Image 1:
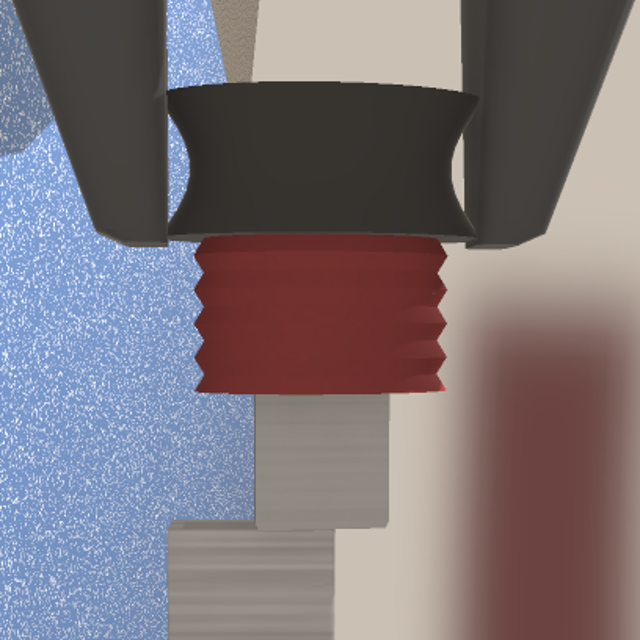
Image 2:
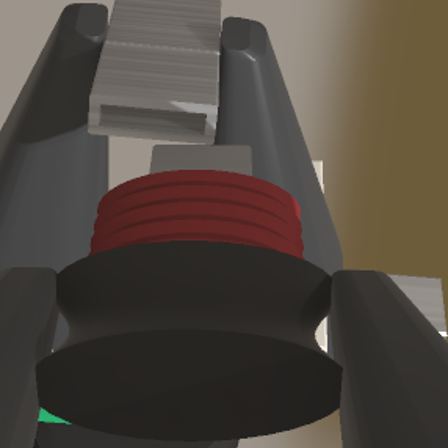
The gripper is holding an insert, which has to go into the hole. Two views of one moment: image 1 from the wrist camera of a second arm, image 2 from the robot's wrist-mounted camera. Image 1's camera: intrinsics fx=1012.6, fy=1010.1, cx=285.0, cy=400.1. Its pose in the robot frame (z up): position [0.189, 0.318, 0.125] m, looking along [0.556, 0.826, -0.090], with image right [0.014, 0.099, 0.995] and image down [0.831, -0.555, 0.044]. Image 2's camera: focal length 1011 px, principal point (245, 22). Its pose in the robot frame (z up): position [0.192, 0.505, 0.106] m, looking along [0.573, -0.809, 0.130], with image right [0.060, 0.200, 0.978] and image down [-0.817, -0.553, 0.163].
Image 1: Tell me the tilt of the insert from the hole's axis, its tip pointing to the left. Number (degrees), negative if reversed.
0
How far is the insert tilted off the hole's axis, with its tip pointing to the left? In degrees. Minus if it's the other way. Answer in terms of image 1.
0
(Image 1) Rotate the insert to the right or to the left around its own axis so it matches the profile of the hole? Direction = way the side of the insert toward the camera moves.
left
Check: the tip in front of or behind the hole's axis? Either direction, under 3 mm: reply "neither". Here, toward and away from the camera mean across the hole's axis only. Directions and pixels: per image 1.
in front
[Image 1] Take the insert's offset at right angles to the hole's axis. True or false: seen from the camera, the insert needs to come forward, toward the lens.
False
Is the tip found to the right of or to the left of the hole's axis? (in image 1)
right
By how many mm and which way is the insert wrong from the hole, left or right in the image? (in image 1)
7 mm right
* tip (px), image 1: (321, 527)
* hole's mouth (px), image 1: (251, 525)
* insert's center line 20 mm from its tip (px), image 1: (321, 314)
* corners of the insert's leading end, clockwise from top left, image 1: (257, 526), (381, 523), (385, 528), (259, 530)
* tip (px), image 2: (202, 151)
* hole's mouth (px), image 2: (152, 119)
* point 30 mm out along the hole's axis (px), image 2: (130, 276)
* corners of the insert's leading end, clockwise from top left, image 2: (155, 144), (248, 145), (248, 159), (155, 158)
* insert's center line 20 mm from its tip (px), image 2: (196, 251)
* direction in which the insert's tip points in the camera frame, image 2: [-0.01, -0.43, 0.90]
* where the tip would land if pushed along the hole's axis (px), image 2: (202, 149)
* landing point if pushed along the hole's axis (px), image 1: (321, 532)
